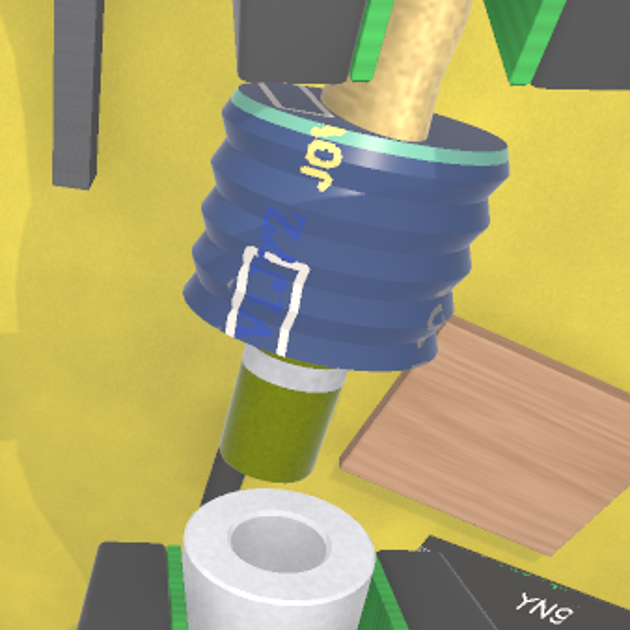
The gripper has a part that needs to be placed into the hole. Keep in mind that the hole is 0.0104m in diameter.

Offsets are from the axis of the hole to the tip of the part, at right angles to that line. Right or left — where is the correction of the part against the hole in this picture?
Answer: Right
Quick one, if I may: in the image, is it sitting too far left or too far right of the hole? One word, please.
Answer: left
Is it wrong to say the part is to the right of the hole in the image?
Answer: Yes
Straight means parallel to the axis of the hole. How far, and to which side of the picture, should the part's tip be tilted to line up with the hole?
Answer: 7° to the right
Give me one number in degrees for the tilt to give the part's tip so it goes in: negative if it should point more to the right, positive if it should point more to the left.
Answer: -7°
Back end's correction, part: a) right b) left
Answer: b
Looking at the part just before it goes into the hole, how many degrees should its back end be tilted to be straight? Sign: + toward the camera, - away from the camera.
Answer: +5°
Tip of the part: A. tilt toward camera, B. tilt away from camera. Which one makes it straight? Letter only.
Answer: B
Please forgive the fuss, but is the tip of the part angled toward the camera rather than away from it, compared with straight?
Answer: Yes
